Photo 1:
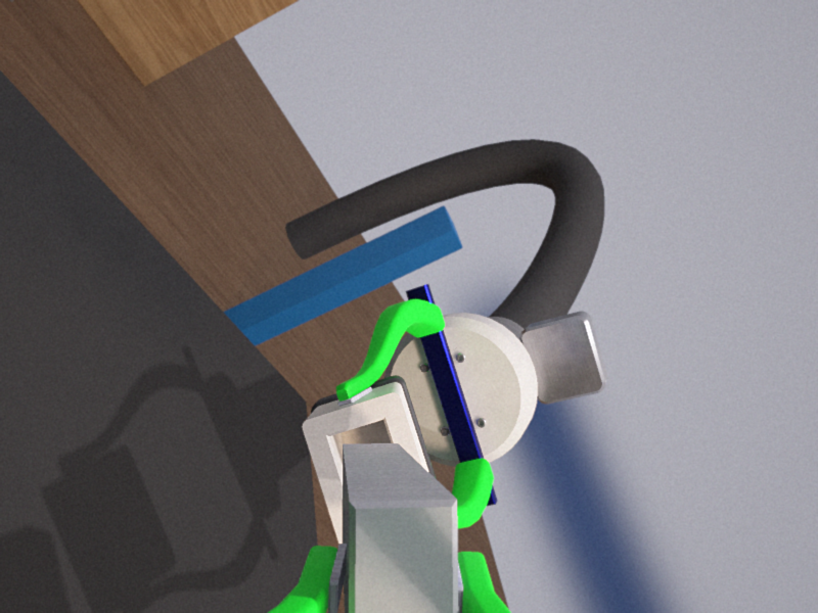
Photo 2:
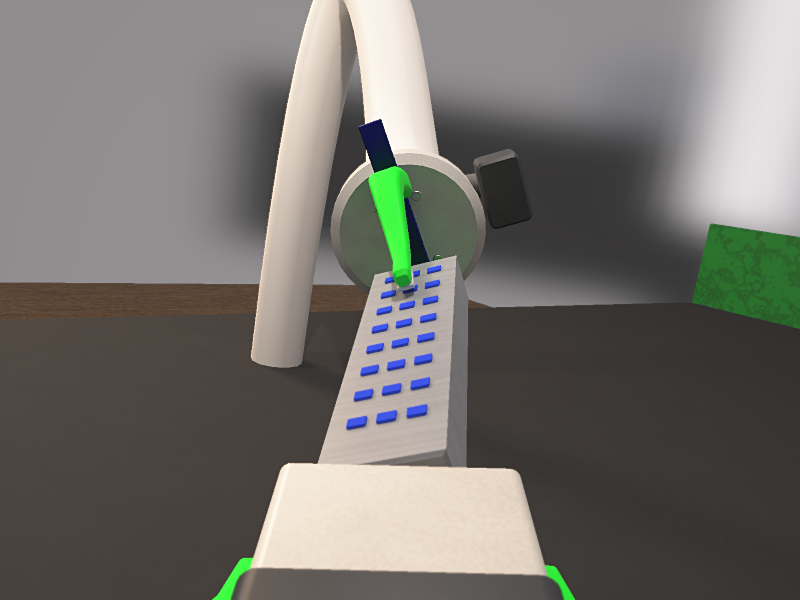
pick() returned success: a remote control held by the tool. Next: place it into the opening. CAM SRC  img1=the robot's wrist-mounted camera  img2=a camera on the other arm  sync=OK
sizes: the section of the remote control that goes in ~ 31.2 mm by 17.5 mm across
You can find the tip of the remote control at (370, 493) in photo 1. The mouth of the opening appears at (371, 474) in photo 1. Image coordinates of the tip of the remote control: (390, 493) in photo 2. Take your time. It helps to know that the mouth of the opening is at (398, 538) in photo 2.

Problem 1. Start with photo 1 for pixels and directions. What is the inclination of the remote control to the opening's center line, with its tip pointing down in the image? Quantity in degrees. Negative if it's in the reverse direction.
7

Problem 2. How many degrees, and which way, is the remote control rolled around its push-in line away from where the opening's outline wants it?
18° clockwise.

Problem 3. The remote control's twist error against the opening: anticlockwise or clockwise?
The twist error is clockwise.

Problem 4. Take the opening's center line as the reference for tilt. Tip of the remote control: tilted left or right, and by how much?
Left by 6°

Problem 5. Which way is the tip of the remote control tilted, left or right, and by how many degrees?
Left, 6 degrees

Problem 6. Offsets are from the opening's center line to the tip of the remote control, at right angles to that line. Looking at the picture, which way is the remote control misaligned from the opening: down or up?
Down

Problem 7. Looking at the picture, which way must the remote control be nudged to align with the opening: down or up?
Up

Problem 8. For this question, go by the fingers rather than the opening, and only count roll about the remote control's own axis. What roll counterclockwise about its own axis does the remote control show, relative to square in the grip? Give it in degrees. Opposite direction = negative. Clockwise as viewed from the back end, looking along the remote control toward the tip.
3
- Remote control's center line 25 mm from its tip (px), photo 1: (374, 507)
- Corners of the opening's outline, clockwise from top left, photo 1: (329, 436), (383, 419), (413, 512), (358, 529)
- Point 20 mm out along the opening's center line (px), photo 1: (367, 490)
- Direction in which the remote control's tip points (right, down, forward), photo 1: [-0.10, 0.11, 0.99]
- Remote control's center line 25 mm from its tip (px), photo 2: (400, 426)
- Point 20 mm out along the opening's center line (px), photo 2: (399, 482)
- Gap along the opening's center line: 15.8 mm
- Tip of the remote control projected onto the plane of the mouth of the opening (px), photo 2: (388, 538)
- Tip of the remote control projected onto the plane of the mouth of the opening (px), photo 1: (372, 480)

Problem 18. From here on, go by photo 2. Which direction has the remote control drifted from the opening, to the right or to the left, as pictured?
It has drifted to the left.

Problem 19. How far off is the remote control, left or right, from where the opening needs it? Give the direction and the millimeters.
2.1 mm left
